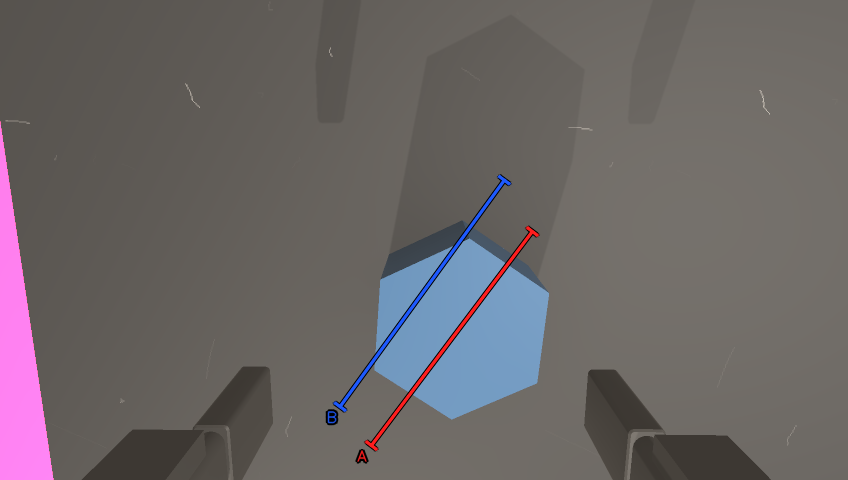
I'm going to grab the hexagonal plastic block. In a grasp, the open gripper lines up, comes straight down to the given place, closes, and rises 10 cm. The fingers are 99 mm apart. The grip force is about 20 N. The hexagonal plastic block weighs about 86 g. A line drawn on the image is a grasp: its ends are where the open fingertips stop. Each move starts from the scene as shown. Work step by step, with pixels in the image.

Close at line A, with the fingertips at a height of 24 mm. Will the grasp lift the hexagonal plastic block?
Open fingertips: (371, 445) and (532, 231)
Way in: clear.
The fingers overlap it by 12 mm from their tips.
Width at the pads: 54 mm
Once gripped, the pads press on it head-on.
Weight: about 86 g
Center of mass: (457, 313), 2 mm horizontally from the middle of where it's gripped
The pads can hold that.
Answer: Yes.

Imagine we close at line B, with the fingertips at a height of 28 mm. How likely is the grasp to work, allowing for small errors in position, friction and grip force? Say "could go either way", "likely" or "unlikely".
Open fingertips: (340, 406) and (504, 180)
Way in: clear.
The fingers overlap it by 9 mm from their tips.
Width at the pads: 54 mm
Once gripped, the pads press on it head-on.
Weight: about 86 g
Center of mass: (457, 313), 16 mm horizontally from the middle of where it's gripped
The pads can hold that.
Answer: likely
